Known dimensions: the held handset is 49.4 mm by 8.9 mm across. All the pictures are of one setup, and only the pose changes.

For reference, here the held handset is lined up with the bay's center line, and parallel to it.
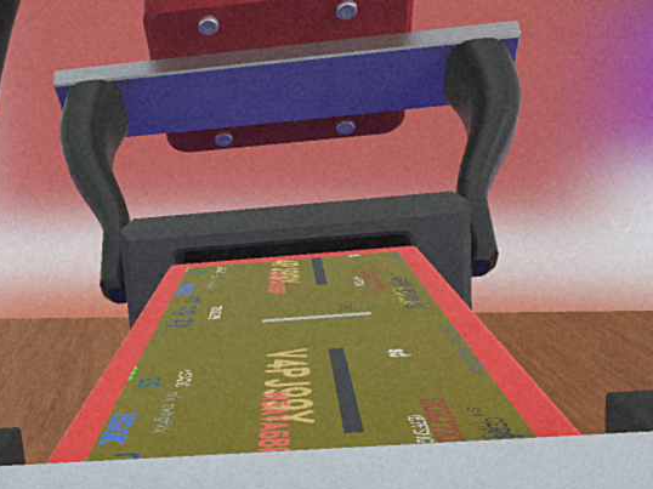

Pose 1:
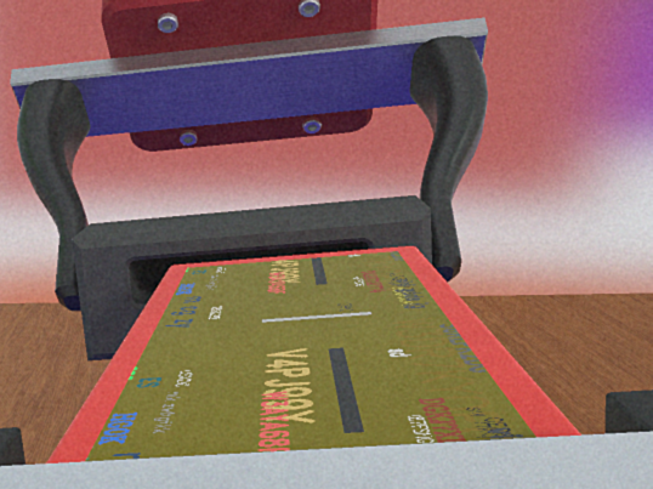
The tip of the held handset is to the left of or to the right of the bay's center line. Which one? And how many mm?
right, 8.9 mm
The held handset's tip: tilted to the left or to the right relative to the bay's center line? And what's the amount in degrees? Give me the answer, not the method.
right, 0.4 degrees
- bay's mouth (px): (248, 274)
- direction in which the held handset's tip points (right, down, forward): [0.11, -0.27, 0.96]

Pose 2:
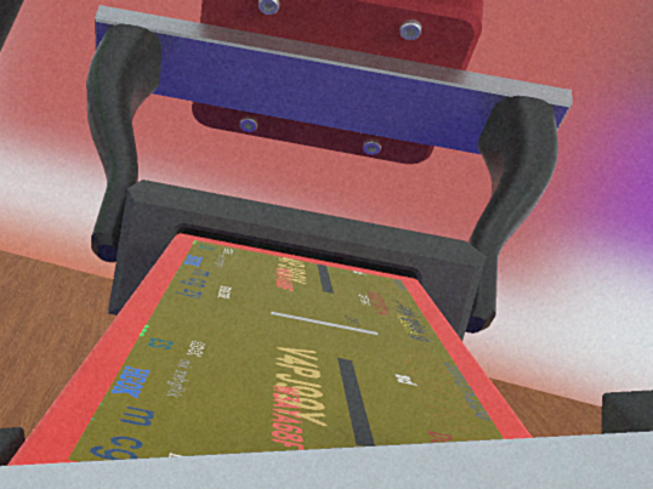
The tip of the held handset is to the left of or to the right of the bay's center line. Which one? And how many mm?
left, 0.1 mm
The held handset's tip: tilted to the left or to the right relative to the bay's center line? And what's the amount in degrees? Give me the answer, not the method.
left, 0.1 degrees
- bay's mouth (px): (292, 272)
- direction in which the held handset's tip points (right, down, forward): [0.11, -0.27, 0.96]

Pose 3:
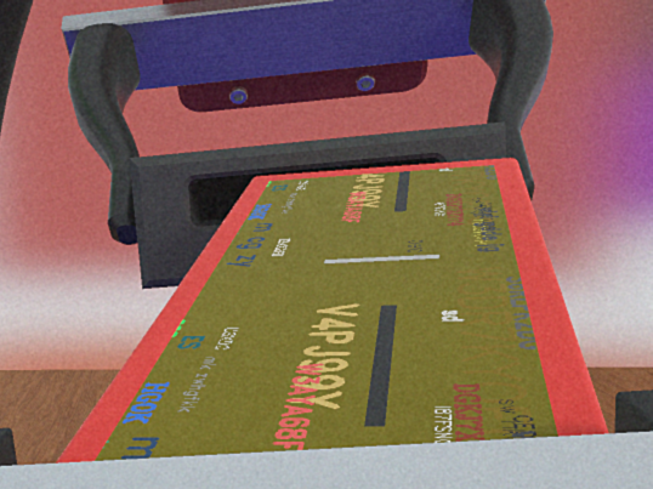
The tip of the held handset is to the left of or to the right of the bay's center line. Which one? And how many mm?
right, 12.4 mm
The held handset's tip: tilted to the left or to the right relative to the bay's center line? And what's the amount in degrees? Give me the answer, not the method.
right, 7.6 degrees
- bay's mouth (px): (313, 192)
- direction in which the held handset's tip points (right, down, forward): [0.24, -0.41, 0.88]

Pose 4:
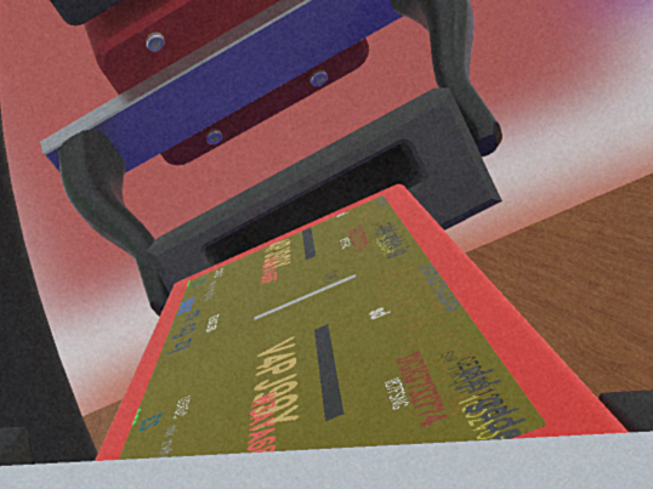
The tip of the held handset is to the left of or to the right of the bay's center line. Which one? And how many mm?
left, 4.3 mm
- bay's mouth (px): (311, 215)
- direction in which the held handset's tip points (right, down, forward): [0.11, -0.31, 0.95]
